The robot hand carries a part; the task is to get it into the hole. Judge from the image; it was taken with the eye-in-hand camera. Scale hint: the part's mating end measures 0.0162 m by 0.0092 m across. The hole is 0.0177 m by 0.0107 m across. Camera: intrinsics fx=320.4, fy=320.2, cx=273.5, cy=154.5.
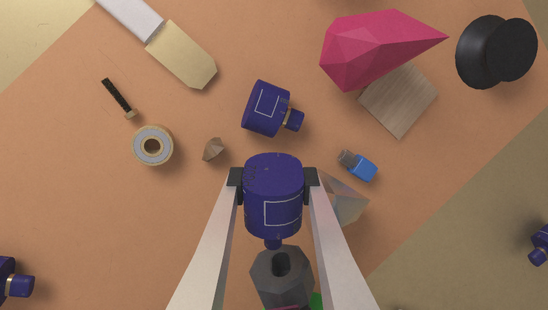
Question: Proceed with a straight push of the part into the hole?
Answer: Not yet. Tilt the part's back end 14° left, pivoting on its tip. Move the part 7.2 mm farther from the camera. Then guide it straight in.
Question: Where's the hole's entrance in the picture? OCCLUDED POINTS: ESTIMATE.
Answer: (280, 263)
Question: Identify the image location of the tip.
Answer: (273, 239)
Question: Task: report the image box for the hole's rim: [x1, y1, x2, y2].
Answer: [271, 251, 289, 276]
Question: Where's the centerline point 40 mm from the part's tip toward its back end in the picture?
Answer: (273, 174)
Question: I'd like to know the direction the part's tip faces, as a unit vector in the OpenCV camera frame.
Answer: [0.00, 0.88, 0.48]
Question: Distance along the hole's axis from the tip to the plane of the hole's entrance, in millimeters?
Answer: 27.1 mm
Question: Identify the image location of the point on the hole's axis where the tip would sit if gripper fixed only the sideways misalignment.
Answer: (269, 230)
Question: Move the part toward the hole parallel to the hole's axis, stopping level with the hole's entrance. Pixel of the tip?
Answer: (284, 272)
